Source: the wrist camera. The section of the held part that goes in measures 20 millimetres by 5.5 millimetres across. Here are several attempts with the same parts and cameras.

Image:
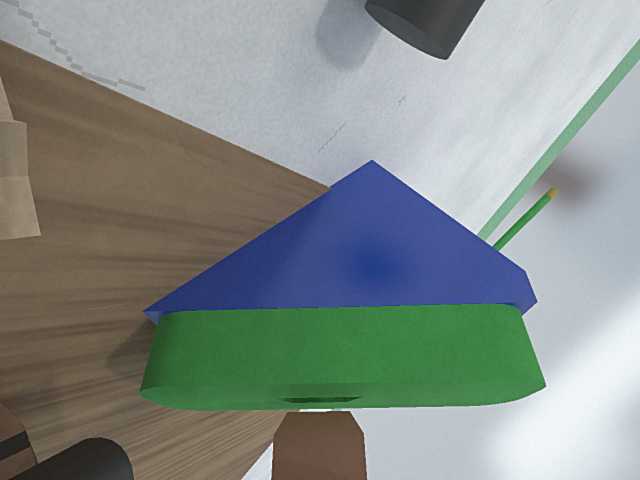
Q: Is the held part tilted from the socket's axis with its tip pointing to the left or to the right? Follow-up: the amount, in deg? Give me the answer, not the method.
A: 0°
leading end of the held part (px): (318, 412)

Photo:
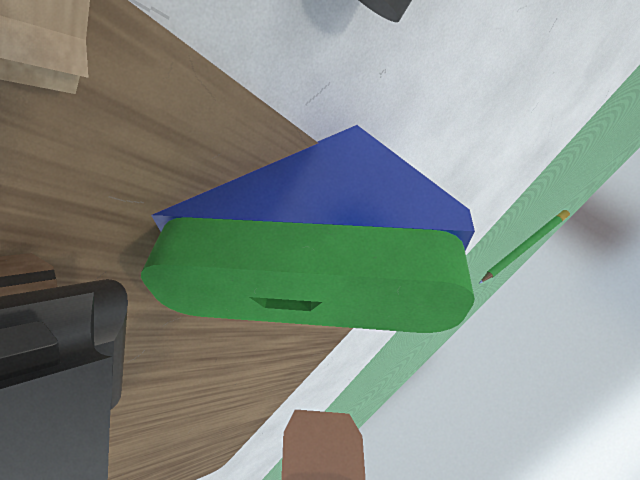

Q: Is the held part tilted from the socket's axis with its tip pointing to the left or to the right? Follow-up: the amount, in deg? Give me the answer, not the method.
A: 6° left
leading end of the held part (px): (319, 412)

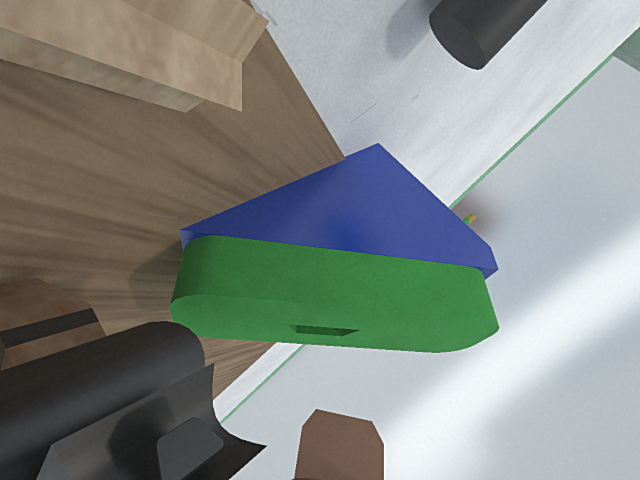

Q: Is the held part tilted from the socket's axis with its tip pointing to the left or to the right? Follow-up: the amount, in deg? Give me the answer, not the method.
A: 8° right
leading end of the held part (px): (342, 417)

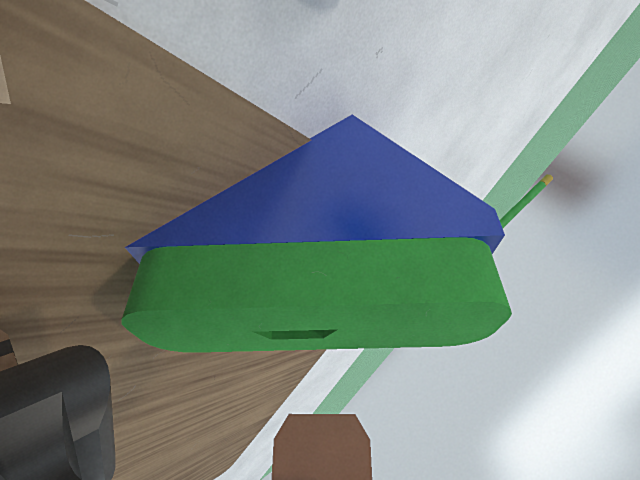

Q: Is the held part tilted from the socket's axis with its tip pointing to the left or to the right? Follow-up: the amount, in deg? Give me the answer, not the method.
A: 1° right
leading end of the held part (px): (322, 413)

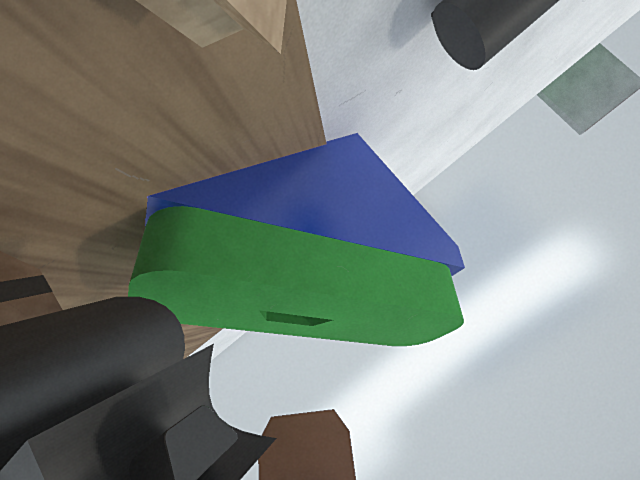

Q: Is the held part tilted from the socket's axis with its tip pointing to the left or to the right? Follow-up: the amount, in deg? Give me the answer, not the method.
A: 3° left
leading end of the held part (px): (303, 413)

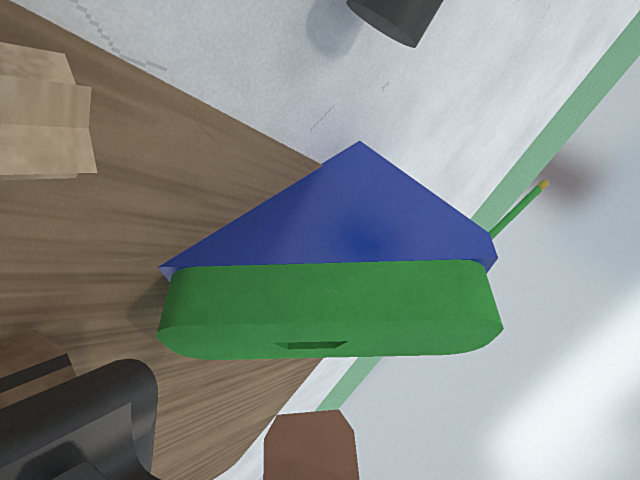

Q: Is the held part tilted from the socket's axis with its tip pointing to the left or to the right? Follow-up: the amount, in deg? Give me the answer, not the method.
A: 4° left
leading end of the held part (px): (308, 413)

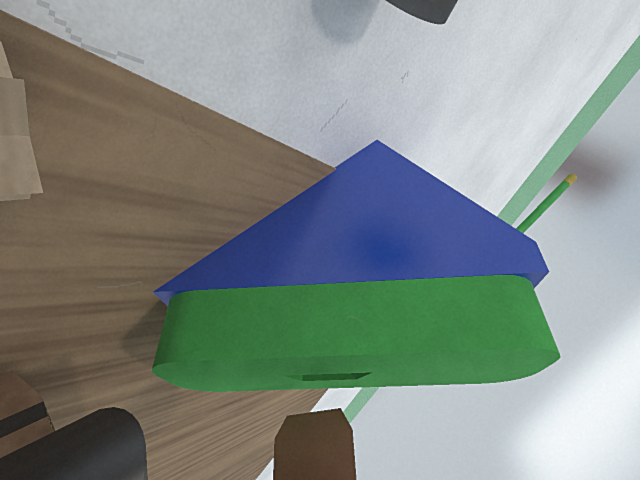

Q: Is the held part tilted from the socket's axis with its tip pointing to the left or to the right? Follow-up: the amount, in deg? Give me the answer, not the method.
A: 1° left
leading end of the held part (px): (316, 413)

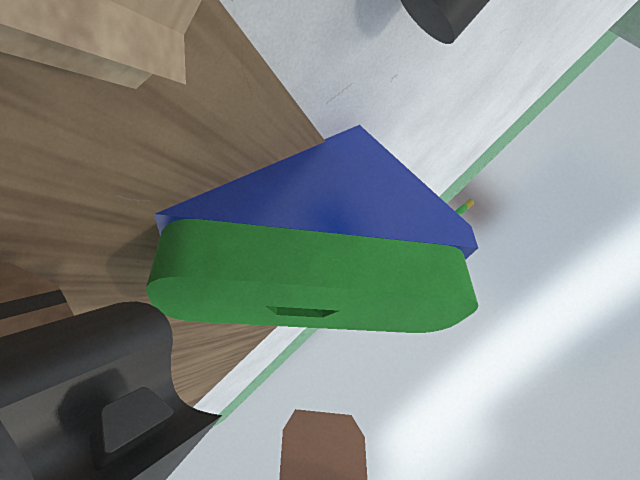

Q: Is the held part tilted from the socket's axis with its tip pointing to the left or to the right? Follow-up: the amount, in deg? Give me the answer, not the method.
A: 2° right
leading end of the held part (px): (321, 414)
